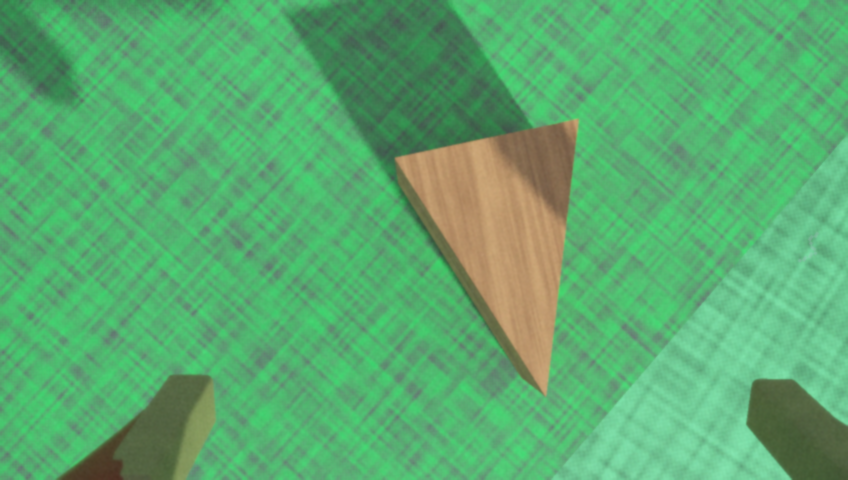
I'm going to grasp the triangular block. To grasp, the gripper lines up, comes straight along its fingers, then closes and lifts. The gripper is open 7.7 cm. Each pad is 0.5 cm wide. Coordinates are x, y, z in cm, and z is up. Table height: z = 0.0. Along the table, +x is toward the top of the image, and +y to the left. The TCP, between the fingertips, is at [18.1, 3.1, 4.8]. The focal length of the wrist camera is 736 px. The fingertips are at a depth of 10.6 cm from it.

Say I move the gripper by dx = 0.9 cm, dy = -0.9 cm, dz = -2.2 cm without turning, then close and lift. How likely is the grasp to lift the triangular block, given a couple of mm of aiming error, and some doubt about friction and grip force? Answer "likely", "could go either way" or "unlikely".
could go either way

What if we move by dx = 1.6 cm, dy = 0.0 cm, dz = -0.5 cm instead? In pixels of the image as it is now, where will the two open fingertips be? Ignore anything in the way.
[226, 289] and [729, 293]
